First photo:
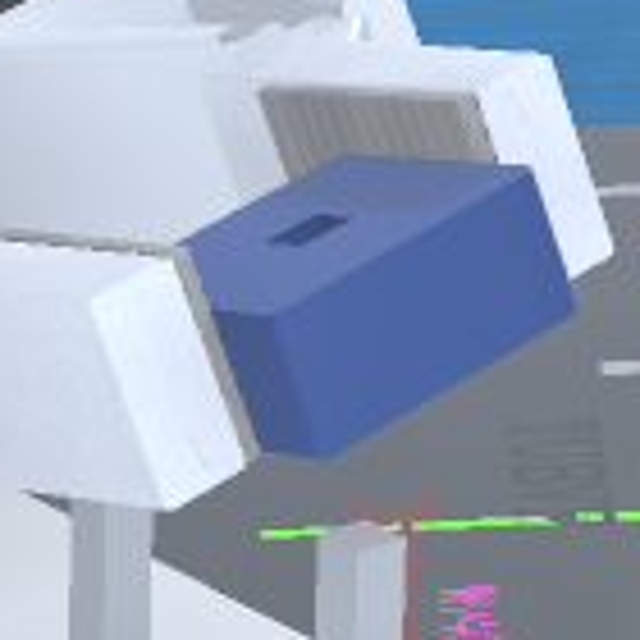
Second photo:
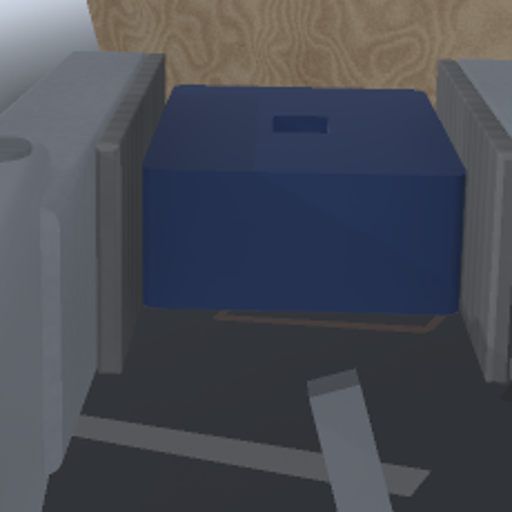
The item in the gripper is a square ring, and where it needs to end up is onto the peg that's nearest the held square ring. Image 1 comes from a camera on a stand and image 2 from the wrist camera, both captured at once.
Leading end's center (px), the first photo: (358, 371)
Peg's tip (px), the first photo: (362, 535)
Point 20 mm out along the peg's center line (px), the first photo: (368, 341)
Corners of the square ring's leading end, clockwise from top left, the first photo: (133, 432), (389, 287), (587, 309), (323, 464)
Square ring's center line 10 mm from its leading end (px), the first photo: (325, 277)
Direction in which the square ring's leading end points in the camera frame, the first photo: [0.30, 0.91, 0.28]
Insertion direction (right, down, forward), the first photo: [-0.05, 0.96, 0.28]
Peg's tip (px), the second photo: (332, 382)
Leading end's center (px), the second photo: (298, 246)
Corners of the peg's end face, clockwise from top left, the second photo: (307, 381), (355, 368), (360, 384), (309, 398)
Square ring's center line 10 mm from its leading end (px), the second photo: (300, 165)
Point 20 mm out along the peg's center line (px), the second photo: (290, 216)
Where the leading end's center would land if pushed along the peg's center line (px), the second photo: (333, 386)
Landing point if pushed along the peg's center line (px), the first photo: (353, 531)
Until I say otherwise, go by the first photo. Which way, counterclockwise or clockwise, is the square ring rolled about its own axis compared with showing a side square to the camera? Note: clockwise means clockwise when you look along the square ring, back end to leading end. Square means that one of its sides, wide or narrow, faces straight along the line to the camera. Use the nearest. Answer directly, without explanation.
Counterclockwise
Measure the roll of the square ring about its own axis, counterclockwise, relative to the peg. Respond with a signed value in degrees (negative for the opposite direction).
-2
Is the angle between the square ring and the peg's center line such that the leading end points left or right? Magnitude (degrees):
20 degrees right
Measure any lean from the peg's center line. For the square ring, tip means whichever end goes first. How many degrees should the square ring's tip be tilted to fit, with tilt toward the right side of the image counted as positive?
-20°
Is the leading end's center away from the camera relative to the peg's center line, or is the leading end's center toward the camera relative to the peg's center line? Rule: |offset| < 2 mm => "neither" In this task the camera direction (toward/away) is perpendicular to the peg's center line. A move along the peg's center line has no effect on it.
neither
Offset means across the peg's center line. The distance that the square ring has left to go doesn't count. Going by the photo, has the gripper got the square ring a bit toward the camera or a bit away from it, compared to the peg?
A bit away from the camera, 1.0 mm.
